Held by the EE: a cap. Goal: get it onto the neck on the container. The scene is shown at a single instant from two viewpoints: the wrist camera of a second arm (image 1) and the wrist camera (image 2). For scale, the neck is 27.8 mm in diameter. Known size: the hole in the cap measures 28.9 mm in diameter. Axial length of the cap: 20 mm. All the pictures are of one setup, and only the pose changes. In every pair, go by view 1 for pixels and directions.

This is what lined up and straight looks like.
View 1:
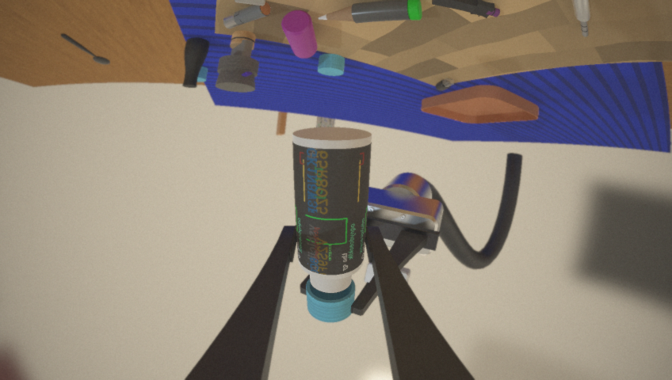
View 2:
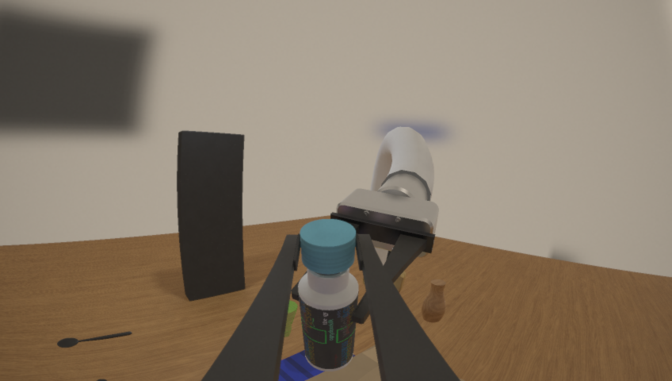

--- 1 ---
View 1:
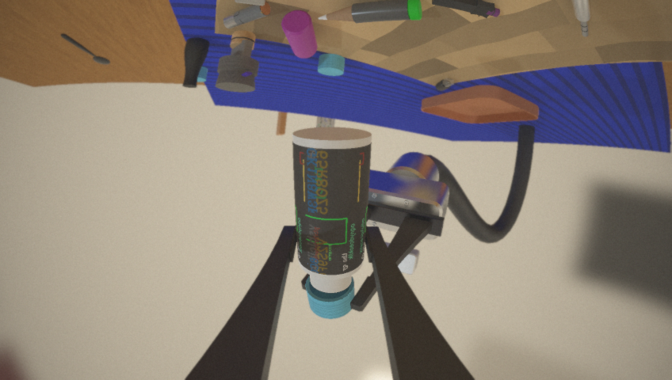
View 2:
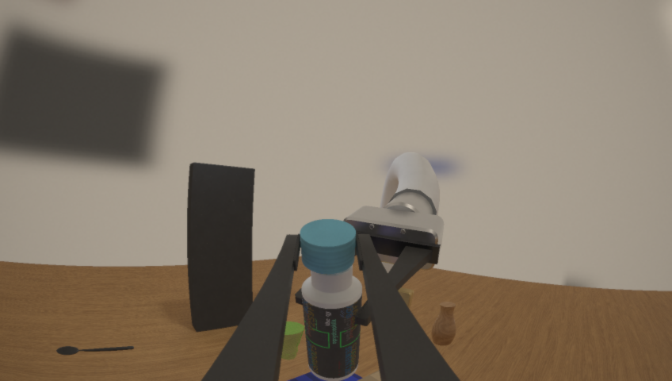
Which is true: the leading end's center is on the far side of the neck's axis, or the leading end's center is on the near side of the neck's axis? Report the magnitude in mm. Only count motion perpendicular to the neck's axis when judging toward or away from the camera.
Far side, 3.0 mm
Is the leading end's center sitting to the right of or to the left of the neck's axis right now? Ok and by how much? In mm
Left, 0.7 mm
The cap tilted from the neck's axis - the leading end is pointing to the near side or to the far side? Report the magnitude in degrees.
Near side, 6.3°
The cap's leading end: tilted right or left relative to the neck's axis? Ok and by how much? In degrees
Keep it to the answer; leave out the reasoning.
Left, 4.5°
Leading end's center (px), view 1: (329, 283)
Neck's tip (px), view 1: (330, 279)
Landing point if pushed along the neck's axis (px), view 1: (329, 276)

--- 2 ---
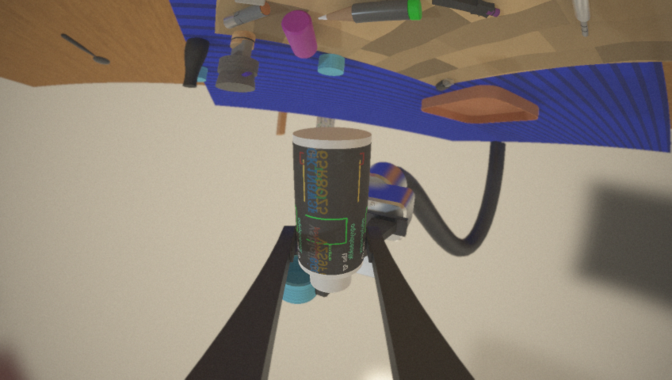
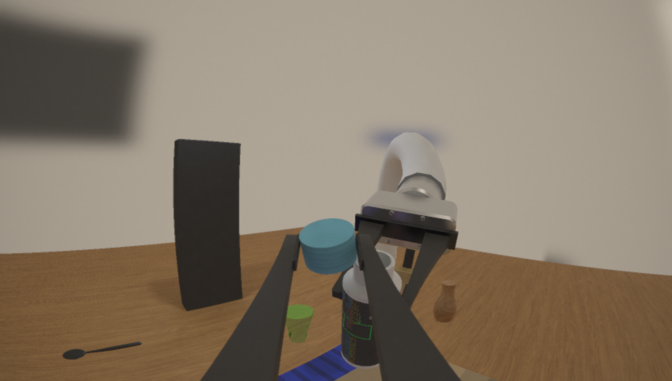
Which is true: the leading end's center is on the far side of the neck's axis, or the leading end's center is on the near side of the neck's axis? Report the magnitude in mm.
Far side, 17.8 mm
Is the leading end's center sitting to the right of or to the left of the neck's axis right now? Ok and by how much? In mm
Left, 23.1 mm
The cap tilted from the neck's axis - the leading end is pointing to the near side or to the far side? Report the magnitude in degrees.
Near side, 6.6°
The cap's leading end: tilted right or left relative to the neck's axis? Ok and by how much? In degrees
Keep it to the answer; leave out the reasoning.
Right, 4.9°
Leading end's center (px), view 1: (297, 269)
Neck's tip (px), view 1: (330, 279)
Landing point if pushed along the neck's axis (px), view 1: (297, 264)

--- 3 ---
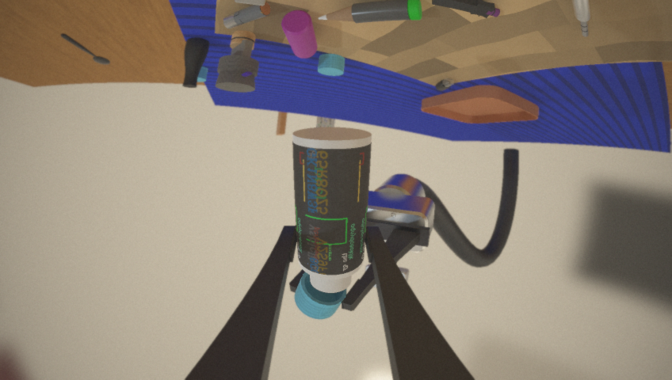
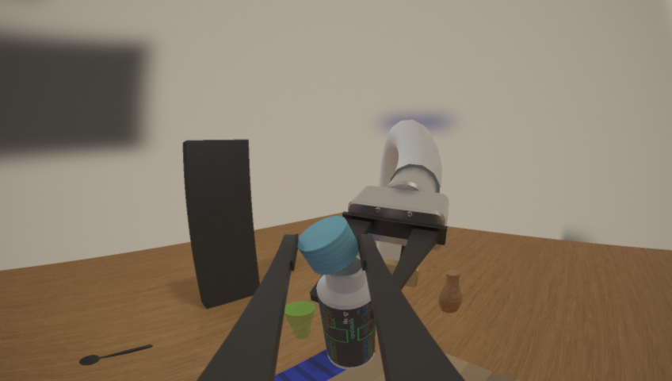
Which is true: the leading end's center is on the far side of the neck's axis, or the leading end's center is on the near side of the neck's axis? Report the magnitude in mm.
Far side, 4.1 mm
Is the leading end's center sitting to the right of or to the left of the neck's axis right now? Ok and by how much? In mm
Left, 4.4 mm
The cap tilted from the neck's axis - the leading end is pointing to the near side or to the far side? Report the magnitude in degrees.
Near side, 10.8°
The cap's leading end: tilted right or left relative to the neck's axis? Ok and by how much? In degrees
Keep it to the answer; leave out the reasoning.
Right, 18.5°
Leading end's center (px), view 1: (324, 285)
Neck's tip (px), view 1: (330, 279)
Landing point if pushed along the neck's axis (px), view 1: (324, 275)

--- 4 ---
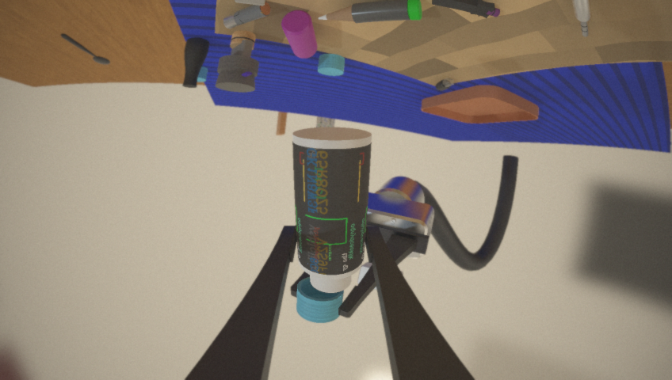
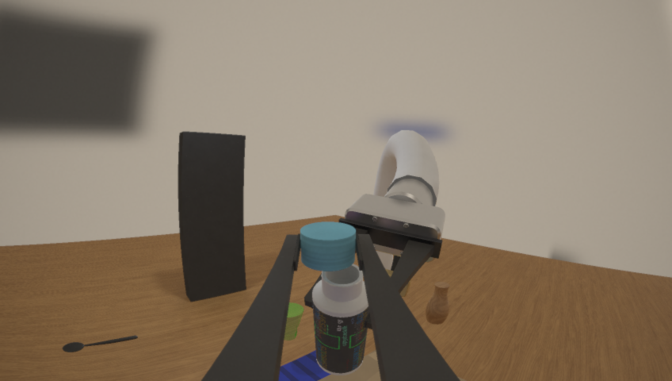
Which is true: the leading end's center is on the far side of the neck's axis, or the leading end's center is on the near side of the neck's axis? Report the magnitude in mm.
Far side, 6.7 mm
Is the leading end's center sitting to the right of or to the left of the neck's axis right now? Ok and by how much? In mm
Left, 7.1 mm
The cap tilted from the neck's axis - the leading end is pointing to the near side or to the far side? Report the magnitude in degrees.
Far side, 9.0°
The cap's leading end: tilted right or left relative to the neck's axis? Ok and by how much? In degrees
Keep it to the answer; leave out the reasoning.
Right, 4.7°
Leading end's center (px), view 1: (320, 287)
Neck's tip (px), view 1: (330, 279)
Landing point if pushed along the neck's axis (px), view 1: (320, 273)

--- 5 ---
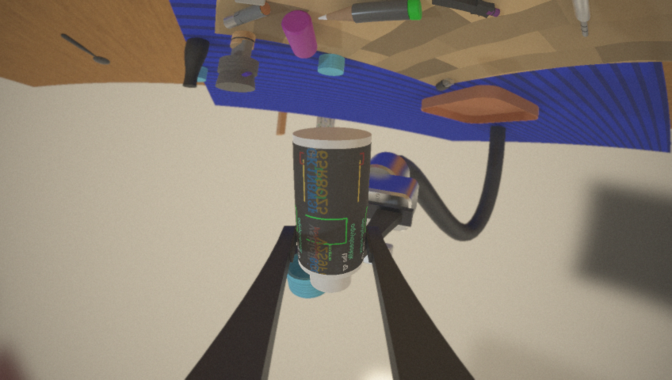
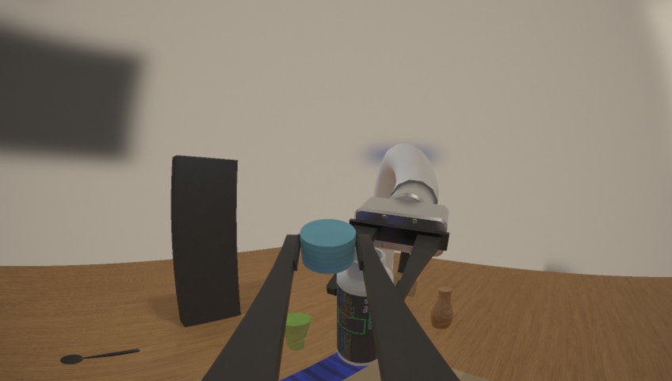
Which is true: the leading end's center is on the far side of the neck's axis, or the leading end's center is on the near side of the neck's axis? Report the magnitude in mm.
Far side, 24.7 mm
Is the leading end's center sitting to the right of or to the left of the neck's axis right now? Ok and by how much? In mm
Left, 16.5 mm
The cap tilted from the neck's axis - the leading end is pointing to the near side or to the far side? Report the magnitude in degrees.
Near side, 4.5°
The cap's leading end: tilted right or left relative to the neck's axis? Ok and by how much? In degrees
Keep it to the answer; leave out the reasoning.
Left, 3.2°
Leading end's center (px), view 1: (307, 264)
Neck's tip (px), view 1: (330, 279)
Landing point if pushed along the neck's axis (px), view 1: (306, 258)
